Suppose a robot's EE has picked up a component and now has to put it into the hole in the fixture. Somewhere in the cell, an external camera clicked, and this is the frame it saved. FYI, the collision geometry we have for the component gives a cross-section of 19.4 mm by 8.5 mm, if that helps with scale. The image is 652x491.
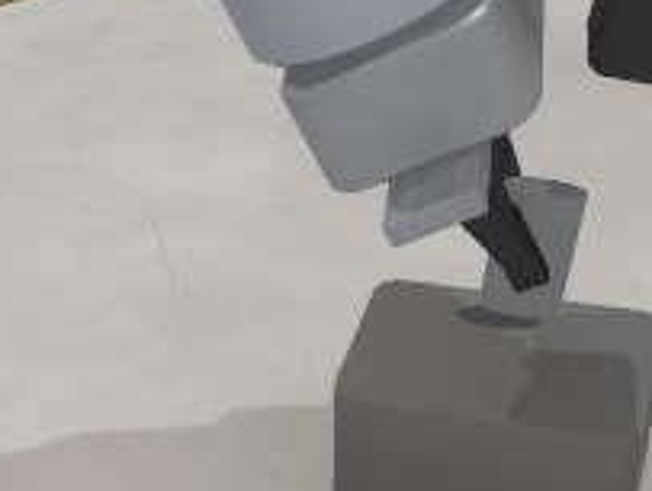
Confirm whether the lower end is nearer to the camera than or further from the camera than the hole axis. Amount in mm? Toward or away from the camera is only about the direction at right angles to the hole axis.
14.7 mm nearer
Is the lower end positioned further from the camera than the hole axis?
No
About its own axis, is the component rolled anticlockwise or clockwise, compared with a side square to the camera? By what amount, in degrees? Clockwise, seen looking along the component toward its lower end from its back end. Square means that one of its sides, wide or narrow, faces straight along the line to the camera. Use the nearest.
5° anticlockwise
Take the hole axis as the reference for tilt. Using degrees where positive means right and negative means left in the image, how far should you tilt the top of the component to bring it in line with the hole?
-7°
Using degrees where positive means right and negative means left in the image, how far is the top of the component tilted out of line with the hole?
7°
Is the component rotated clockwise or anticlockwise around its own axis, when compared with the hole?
Anticlockwise
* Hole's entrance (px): (498, 317)
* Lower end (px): (518, 307)
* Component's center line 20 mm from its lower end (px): (534, 236)
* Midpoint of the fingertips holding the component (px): (533, 265)
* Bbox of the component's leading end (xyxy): [479, 296, 558, 318]
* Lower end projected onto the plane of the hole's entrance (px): (514, 351)
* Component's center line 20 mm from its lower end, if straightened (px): (524, 236)
